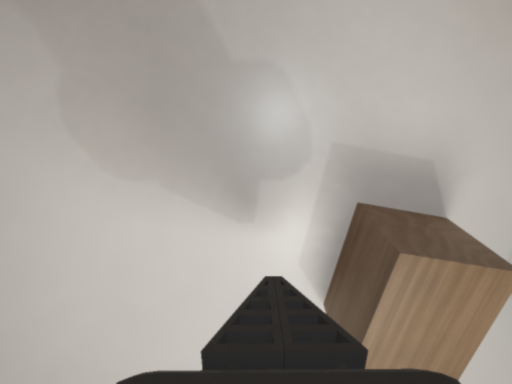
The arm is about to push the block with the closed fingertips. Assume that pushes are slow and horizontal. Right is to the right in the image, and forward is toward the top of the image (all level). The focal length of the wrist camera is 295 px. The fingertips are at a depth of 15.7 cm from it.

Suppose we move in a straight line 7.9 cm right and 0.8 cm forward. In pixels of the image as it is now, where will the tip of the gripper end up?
(423, 272)

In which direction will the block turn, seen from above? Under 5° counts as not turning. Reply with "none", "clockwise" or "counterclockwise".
clockwise
